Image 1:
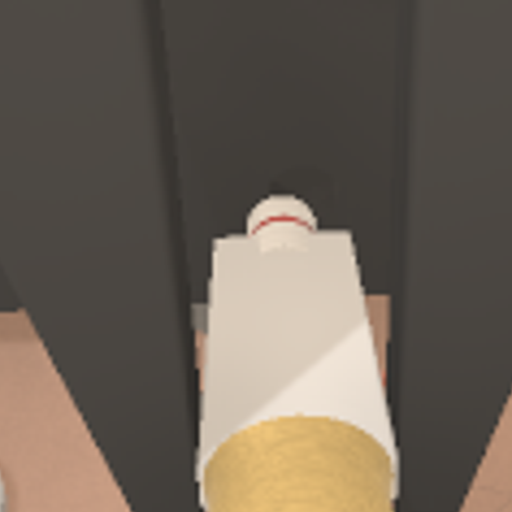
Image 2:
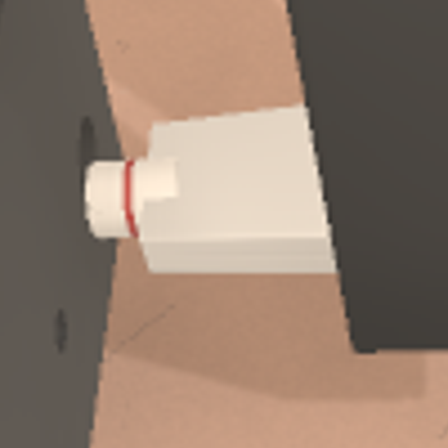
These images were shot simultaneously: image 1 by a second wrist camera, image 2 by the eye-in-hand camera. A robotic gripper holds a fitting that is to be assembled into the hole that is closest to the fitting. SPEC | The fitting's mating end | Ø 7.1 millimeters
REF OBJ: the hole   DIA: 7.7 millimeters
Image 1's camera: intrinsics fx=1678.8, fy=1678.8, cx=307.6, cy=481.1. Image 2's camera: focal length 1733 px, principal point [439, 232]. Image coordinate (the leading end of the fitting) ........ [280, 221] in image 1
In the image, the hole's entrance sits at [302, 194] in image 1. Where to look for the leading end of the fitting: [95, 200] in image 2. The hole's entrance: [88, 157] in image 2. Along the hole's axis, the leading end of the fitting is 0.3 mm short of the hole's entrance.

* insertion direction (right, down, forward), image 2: [-1.00, 0.02, 0.01]
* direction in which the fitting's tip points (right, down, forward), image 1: [-0.05, -0.74, 0.67]
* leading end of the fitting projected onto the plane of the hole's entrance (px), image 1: [280, 219]
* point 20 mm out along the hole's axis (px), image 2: [307, 153]
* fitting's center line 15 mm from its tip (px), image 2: [257, 190]

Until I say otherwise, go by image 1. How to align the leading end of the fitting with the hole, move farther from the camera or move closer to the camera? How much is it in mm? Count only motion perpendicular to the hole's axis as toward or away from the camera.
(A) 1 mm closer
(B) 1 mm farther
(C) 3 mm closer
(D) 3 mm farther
C

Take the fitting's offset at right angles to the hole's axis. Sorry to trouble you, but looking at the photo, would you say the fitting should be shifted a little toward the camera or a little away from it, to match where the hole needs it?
toward
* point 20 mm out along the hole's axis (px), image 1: [310, 333]

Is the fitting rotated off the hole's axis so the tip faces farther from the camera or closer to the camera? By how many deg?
farther, 3 deg

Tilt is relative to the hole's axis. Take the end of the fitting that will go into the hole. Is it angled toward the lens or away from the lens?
Away from the lens
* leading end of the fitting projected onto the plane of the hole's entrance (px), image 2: [91, 200]
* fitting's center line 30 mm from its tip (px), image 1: [294, 425]

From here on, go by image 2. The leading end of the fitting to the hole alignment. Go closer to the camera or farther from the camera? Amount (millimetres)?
closer, 1 mm
